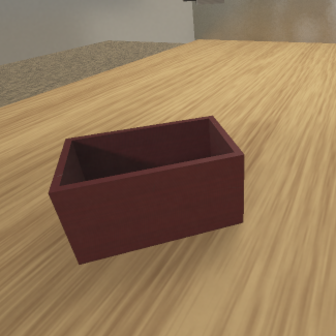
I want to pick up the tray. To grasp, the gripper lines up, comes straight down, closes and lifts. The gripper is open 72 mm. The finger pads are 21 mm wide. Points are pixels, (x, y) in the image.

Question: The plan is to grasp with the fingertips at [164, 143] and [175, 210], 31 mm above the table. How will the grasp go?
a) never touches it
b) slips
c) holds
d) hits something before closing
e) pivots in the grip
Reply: c
